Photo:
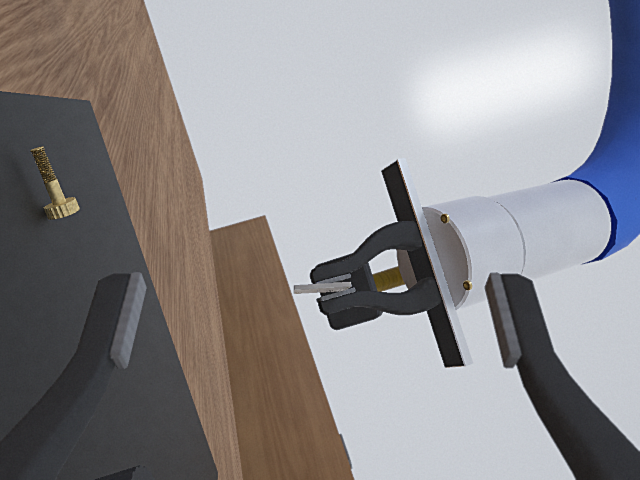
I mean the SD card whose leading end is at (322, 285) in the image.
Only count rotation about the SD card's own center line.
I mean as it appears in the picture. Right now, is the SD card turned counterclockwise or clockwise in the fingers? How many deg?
Clockwise, 13 degrees

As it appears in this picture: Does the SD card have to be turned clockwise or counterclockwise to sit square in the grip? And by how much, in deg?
Counterclockwise, 13 degrees

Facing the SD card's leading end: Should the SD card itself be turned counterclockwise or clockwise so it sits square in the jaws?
Counterclockwise
